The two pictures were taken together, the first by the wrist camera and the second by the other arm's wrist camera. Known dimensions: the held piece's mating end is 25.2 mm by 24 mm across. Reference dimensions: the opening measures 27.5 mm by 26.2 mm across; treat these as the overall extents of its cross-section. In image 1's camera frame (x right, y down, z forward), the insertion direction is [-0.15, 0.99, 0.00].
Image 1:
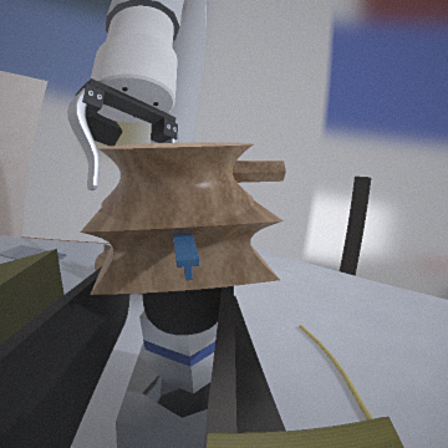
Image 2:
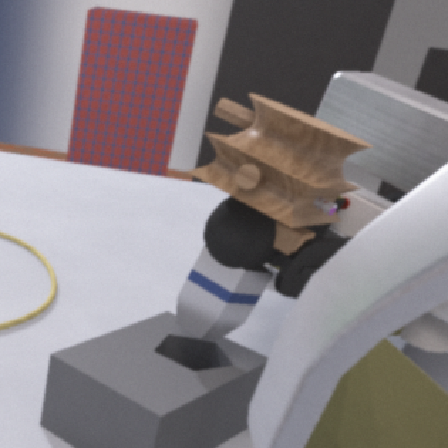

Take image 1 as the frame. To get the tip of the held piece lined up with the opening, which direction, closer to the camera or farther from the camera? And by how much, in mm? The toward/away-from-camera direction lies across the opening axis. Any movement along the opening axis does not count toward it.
farther, 1 mm
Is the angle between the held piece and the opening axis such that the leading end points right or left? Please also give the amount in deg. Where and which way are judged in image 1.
right, 10 degrees
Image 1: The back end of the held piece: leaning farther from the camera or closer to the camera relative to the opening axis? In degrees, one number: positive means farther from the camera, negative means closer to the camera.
-11
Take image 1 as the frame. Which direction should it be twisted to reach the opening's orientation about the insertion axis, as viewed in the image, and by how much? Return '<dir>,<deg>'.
clockwise,7
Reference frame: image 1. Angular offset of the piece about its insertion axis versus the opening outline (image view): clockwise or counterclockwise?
counterclockwise
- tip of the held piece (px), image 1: (190, 375)
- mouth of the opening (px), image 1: (183, 391)
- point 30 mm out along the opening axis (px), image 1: (192, 316)
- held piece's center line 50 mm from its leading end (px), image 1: (178, 235)
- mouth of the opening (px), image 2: (193, 352)
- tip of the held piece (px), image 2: (196, 328)
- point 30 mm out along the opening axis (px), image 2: (213, 271)
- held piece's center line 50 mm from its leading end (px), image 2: (270, 193)
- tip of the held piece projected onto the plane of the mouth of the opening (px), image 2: (190, 349)
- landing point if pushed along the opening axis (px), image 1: (188, 393)
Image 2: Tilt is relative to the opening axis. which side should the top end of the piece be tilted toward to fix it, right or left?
left
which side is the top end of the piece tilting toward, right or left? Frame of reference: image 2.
right
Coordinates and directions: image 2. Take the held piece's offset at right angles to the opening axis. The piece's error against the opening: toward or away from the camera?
Away
